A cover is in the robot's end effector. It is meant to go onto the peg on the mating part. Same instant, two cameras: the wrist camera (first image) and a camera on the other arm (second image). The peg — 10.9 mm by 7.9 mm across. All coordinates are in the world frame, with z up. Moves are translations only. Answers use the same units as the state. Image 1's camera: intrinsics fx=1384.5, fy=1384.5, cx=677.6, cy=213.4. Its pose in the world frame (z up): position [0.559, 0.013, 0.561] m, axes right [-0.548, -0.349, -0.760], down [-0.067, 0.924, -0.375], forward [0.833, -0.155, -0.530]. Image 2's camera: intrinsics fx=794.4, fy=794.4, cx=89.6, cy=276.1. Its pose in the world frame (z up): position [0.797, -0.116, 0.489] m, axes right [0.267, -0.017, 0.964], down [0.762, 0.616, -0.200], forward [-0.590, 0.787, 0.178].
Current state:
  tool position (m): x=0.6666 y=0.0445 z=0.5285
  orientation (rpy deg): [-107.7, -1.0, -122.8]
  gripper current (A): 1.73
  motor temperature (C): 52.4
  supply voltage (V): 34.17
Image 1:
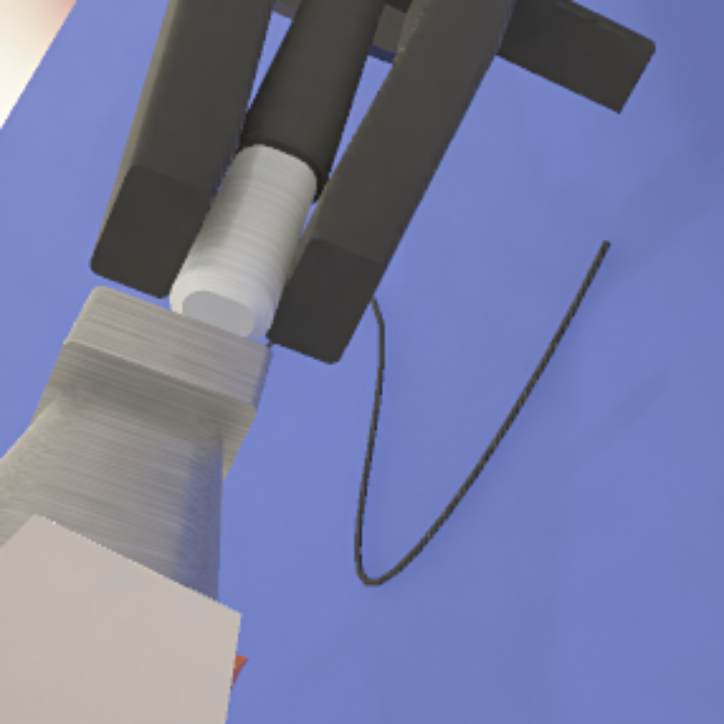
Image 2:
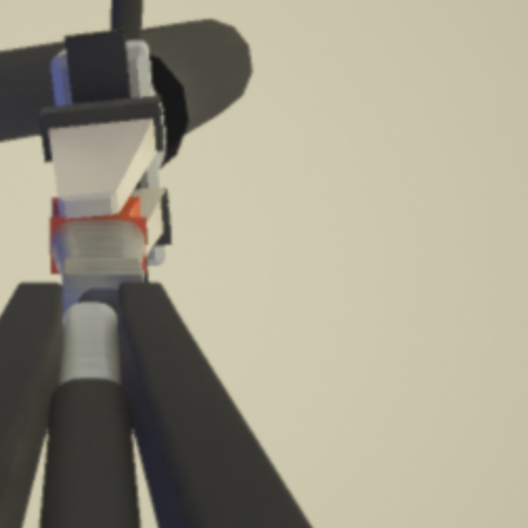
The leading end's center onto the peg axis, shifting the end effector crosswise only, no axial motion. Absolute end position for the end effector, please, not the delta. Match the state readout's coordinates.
x=0.6650 y=0.0431 z=0.5259

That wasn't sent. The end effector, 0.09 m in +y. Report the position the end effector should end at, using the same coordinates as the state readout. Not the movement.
x=0.6666 y=0.1345 z=0.5285
